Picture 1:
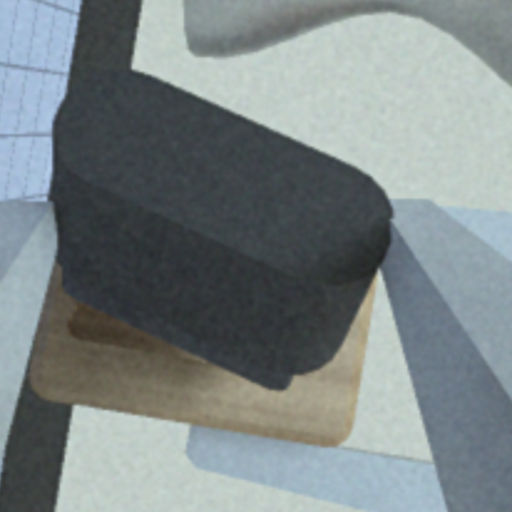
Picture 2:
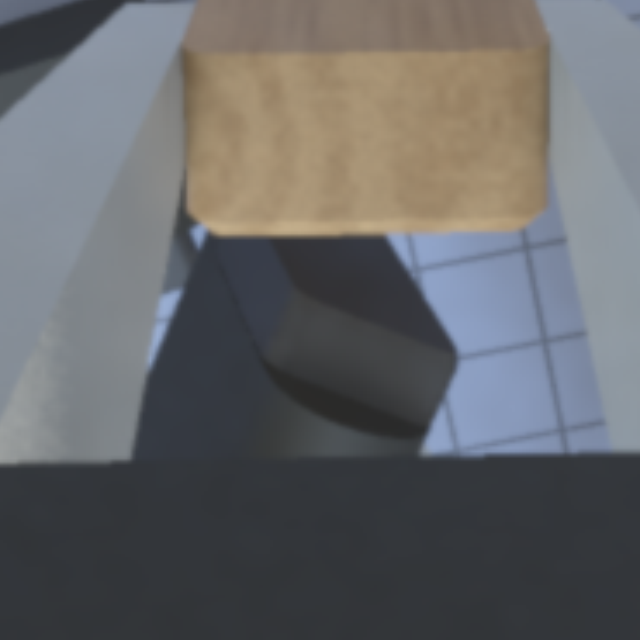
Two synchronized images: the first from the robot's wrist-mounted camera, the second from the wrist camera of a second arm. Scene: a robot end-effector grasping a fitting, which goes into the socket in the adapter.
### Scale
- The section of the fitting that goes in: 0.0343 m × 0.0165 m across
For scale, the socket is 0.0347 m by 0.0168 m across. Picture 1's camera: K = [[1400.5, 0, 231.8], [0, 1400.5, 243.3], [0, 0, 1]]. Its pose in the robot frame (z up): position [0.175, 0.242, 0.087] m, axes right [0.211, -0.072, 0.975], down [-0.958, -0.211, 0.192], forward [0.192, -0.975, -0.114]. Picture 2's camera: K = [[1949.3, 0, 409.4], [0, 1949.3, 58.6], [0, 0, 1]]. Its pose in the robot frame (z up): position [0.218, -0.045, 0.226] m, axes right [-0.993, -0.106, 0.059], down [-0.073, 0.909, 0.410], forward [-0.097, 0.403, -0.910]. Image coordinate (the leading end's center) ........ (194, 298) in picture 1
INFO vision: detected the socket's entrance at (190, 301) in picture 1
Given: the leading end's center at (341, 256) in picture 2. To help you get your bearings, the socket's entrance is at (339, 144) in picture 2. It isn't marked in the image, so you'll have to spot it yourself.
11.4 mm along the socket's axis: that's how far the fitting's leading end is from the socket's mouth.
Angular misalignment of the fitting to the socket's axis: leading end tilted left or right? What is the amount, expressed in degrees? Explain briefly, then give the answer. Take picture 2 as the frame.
Leading end at (341, 256)
20 mm back along its center line: (265, 430)
If it were straight, that would be at (344, 445)
The difference has a component of 78.8 px left
At about 10.02 px/mm, that's 78.8 / 10.02 = 7.9 mm
Its rear end leans asin(7.9 / 20) = 23° that way, so its leading end points right
So: 23° right
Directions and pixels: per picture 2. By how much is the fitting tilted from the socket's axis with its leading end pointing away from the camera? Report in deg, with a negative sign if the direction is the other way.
-1
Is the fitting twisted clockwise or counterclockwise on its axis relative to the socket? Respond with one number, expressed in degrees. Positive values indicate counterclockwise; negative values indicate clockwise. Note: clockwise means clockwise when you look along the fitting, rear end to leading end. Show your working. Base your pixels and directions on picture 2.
Across its leading end, its midline runs from (268, 237) to (411, 275)
Matched to the socket, that would run from (266, 228) to (415, 285)
So it's rolled about 17° clockwise
So: -17
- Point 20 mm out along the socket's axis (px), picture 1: (196, 296)
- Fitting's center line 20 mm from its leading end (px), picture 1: (210, 231)
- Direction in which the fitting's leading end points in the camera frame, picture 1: [-0.12, 0.46, 0.88]
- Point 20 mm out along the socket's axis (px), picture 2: (343, 338)
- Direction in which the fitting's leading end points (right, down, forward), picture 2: [0.39, -0.89, -0.23]
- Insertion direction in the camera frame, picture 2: [-0.01, -0.97, -0.25]
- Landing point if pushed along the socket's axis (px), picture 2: (339, 144)
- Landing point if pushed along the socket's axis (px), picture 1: (191, 301)
